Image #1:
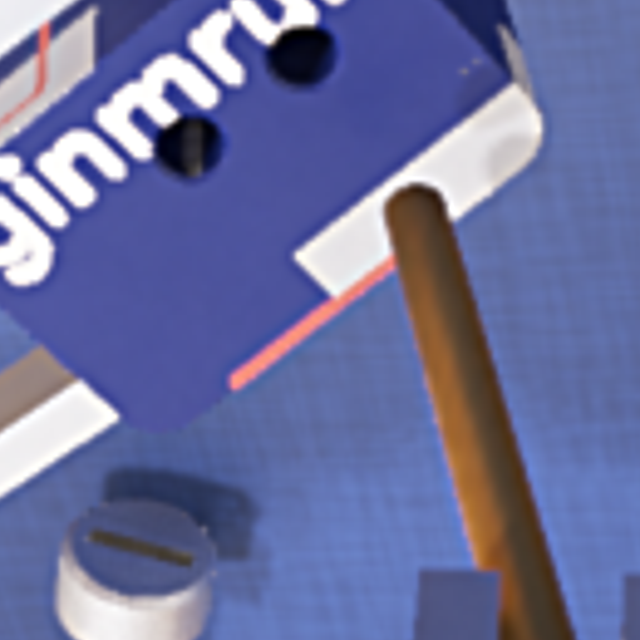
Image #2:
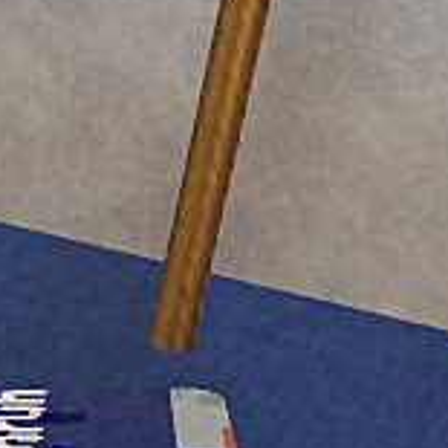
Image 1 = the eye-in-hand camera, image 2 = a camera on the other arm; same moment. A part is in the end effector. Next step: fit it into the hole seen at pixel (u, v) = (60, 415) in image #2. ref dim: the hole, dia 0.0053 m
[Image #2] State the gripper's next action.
Tilt the part's rear end 10° to the left and 2° further from the camera, pivoting on its tip. Shift the part 11.9 mm to the left. Then push it straight in.

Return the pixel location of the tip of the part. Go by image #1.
(414, 209)

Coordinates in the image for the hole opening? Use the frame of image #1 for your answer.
(304, 57)

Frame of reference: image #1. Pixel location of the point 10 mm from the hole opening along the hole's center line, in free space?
(311, 113)

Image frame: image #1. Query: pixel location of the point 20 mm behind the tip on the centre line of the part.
(462, 379)

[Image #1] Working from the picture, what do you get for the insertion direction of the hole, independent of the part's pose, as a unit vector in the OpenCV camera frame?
[-0.10, -0.48, 0.87]

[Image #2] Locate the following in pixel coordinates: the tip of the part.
(170, 344)

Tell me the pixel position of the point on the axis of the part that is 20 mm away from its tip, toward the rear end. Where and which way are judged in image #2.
(209, 165)

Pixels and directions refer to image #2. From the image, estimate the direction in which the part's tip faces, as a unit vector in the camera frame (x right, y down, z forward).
[-0.18, 0.92, 0.35]

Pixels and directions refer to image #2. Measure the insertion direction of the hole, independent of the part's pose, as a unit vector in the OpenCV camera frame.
[0.00, 0.95, 0.31]

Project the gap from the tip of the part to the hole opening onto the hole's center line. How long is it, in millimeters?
8.2 mm

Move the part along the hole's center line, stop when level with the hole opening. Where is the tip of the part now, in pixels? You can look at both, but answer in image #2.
(168, 416)

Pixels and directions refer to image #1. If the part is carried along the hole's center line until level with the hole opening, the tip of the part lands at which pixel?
(405, 160)

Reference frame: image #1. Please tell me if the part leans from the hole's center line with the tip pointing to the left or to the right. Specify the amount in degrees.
4° left

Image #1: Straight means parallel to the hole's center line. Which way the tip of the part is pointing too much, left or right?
It points too much to the left.
